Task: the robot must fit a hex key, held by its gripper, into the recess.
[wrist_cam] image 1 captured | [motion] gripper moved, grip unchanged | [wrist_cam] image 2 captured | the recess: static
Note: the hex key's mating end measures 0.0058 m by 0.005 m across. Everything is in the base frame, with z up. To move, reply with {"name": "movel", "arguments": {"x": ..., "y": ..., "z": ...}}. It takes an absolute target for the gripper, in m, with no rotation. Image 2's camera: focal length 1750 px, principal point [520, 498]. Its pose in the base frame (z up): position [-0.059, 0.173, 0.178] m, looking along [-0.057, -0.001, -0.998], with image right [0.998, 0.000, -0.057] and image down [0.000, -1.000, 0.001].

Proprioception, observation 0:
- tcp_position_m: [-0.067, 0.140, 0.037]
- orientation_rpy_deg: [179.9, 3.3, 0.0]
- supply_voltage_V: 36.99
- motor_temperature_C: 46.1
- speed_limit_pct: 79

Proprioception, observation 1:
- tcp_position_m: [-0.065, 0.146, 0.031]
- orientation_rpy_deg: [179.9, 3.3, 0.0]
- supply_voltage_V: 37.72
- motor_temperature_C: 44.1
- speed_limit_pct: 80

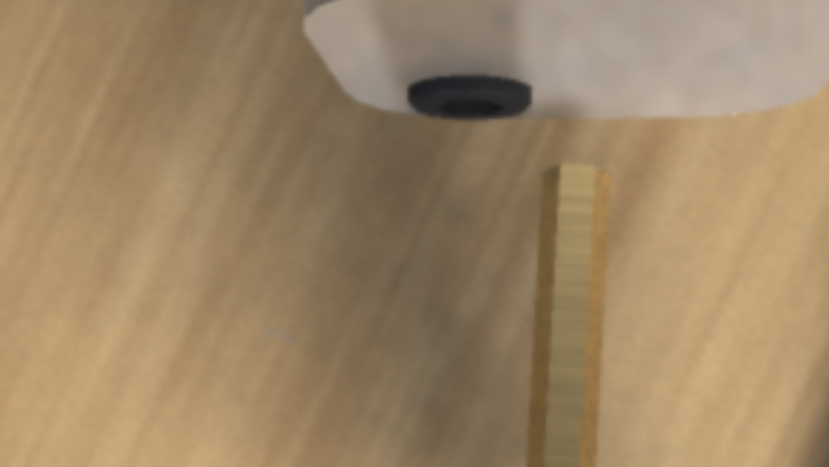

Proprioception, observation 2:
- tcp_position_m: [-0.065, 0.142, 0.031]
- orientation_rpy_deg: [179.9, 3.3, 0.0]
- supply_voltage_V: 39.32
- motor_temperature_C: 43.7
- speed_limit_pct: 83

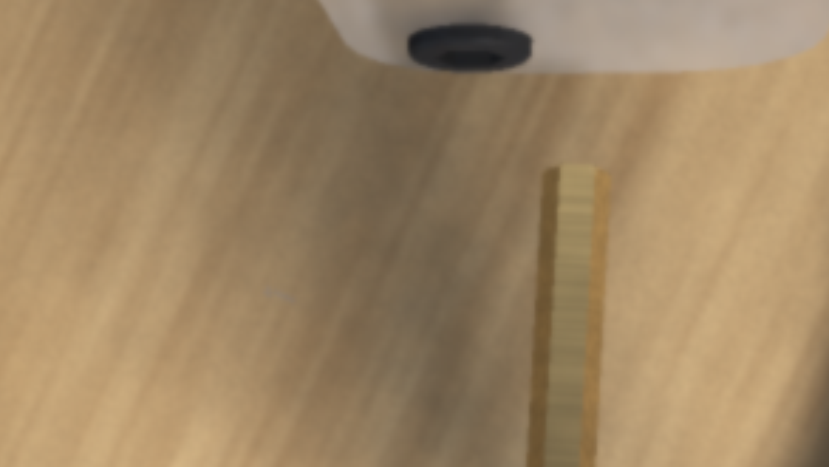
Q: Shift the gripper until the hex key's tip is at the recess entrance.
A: {"name": "movel", "arguments": {"x": -0.074, "y": 0.151, "z": 0.034}}
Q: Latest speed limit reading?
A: 83%
